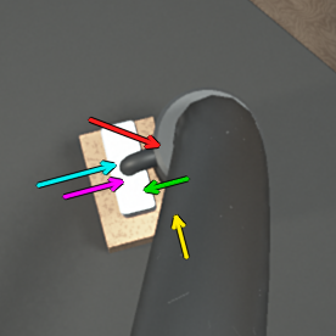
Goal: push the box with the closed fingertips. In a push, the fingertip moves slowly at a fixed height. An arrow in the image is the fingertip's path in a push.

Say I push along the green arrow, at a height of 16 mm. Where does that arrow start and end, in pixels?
From (186, 178) to (146, 189)

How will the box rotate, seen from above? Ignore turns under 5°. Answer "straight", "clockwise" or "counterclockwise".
straight
